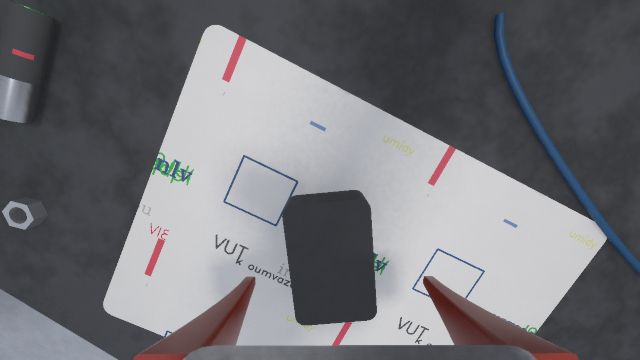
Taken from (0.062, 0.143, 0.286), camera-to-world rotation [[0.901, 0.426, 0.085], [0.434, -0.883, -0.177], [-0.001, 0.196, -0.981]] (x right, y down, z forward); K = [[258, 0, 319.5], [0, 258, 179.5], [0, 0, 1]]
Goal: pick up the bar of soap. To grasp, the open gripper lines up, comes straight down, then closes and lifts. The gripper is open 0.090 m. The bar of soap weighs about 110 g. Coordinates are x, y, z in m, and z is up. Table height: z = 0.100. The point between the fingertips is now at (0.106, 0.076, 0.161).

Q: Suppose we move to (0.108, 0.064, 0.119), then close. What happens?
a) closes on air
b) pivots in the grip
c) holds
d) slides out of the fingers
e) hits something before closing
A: c

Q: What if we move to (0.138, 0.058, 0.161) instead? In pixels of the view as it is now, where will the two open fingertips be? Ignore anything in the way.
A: (295, 328) and (456, 328)

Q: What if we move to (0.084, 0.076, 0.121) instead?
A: (239, 233) and (371, 233)
